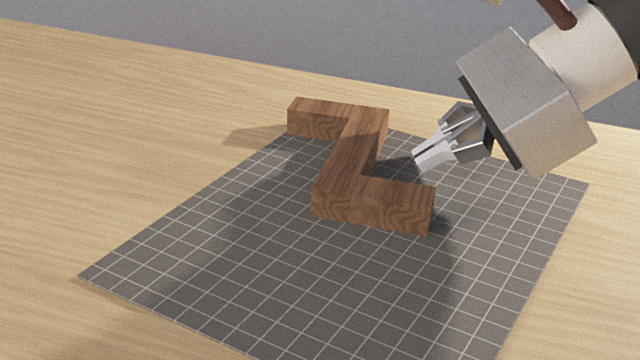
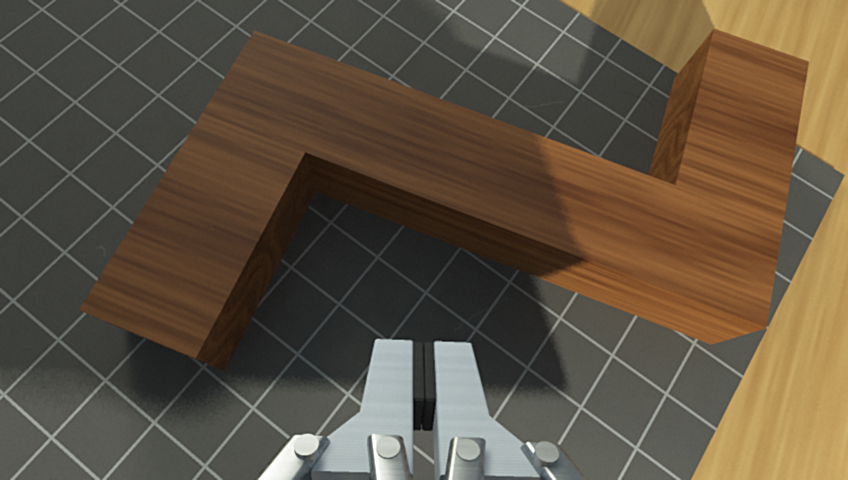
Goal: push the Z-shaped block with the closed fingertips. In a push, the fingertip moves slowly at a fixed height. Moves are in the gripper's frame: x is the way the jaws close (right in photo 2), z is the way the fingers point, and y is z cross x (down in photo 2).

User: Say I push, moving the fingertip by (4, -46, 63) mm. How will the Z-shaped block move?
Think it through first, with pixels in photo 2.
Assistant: The push goes from (422, 357) to (444, 87).
In photo 2, it goes mostly up.
The center of mass is at (485, 188). Projected to the push's height, it's at (488, 181).
The push's line passes left of the center of mass.
Pushing up, left of the center of mass, turns it clockwise.
Answer: It slides, and turns clockwise by about 15° (seen from above).

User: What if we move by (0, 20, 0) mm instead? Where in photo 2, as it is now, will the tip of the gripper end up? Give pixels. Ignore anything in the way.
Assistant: (416, 412)

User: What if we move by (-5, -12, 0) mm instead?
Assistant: (406, 317)

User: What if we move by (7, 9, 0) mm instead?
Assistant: (445, 383)

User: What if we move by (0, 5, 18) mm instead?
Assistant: (419, 322)

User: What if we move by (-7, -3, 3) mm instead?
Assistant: (393, 335)
